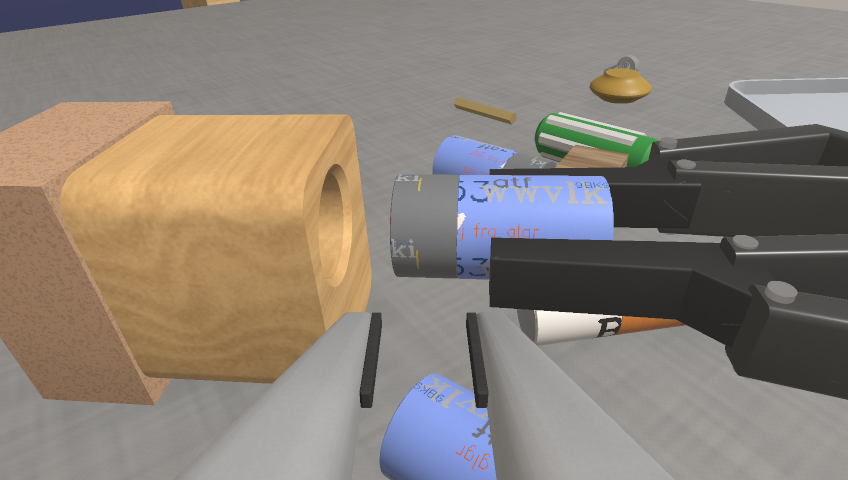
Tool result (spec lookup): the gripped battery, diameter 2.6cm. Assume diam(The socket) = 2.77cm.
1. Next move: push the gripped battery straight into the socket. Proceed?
Yes. It's lined up and straight, so push it straight in.
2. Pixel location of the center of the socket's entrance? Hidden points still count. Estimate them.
(337, 225)
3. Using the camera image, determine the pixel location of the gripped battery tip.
(397, 225)
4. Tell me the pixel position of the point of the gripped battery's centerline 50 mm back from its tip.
(600, 229)
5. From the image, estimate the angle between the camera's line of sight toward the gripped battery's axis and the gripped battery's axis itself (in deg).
81 deg
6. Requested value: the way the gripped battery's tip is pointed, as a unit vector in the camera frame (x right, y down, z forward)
[-0.99, -0.02, 0.10]
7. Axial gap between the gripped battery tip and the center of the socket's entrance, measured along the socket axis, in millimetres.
16 mm
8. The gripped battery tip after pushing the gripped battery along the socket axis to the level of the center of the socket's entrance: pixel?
(337, 224)
